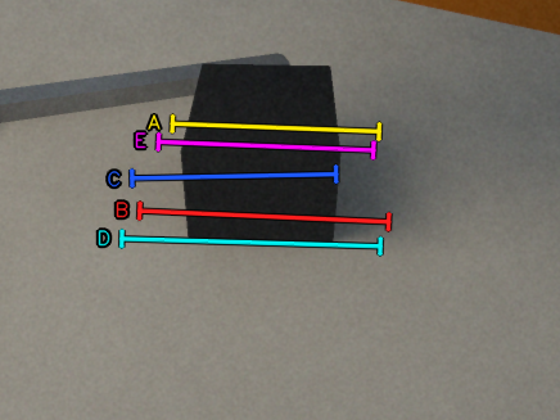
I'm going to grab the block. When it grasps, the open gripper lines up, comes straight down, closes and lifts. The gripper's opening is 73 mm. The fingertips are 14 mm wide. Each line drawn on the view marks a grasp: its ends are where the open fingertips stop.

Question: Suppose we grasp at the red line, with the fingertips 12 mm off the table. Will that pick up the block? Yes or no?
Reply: Yes
